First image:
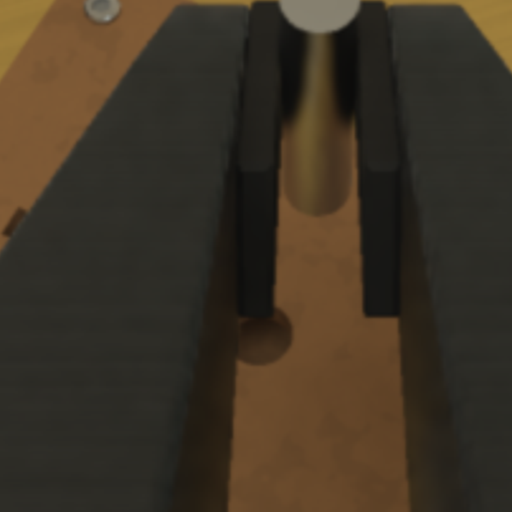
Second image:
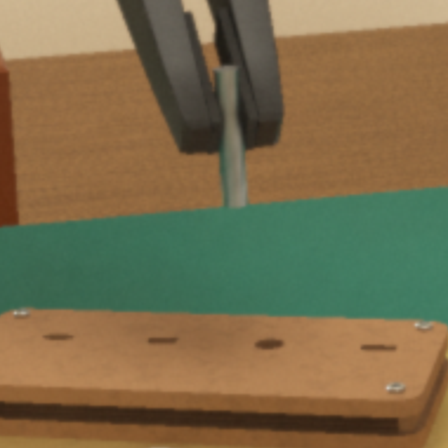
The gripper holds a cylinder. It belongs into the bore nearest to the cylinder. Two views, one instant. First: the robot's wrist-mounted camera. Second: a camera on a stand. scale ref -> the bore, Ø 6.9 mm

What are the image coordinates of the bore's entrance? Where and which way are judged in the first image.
[258, 333]
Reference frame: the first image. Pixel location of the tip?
[317, 185]
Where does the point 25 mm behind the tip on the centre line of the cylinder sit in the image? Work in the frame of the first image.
[319, 38]
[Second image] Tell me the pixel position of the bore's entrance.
[269, 344]
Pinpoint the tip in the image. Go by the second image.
[235, 204]
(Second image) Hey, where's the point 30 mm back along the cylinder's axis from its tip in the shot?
[226, 72]
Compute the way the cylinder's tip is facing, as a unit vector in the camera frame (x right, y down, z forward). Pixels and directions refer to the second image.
[0.07, 1.00, 0.05]
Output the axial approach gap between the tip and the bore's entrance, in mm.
32.7 mm
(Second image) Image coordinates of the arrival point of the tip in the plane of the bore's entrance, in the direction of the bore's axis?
[243, 346]
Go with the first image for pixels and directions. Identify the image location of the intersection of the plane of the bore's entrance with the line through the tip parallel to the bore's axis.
[317, 339]
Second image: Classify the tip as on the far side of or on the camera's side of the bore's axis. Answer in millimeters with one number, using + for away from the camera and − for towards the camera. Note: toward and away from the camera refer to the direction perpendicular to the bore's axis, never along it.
-0.7
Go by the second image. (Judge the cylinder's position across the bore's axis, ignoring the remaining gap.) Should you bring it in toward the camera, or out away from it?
Out away from it
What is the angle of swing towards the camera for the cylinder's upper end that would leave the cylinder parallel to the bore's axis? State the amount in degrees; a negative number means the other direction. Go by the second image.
+1
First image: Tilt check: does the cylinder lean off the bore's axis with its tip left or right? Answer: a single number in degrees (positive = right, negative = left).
0
